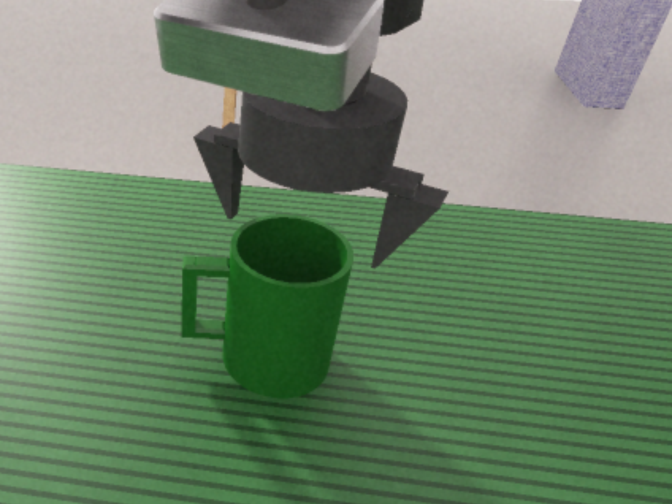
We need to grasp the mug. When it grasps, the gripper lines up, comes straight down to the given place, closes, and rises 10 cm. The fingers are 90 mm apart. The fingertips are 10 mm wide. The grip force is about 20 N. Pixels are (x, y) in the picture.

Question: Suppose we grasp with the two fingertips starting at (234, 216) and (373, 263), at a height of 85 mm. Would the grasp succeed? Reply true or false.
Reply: true
